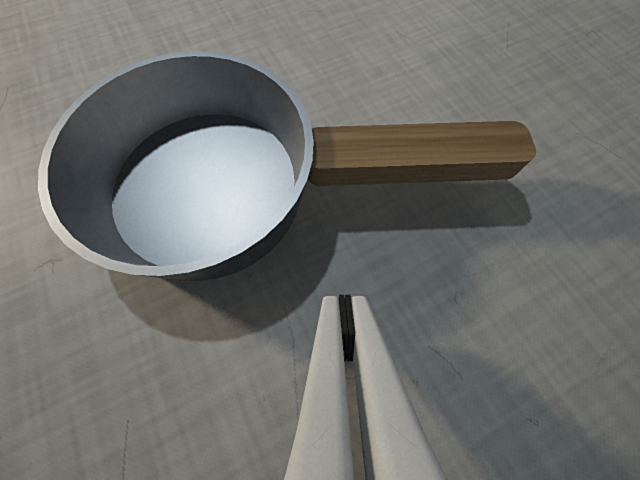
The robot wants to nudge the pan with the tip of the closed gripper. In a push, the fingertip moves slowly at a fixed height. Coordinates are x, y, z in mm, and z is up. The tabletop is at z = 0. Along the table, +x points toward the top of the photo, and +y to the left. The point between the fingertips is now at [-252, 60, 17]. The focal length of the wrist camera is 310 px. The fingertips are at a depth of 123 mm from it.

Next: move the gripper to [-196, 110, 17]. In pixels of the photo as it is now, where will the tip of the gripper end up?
[232, 186]

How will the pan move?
It slides along with almost no turn.

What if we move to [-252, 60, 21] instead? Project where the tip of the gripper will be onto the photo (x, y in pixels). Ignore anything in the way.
[345, 306]

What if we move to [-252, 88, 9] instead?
[277, 311]
